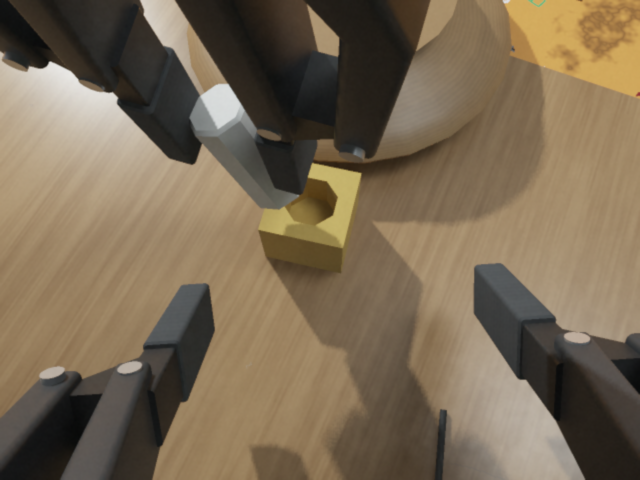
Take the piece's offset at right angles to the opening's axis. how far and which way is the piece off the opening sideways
9.0 mm left

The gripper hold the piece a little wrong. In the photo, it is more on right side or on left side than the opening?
Left side

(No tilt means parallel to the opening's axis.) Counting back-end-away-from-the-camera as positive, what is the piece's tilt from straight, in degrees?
8 degrees

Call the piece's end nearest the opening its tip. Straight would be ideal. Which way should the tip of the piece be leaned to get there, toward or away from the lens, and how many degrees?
Away from the lens, 8°

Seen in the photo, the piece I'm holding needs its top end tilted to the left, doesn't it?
No
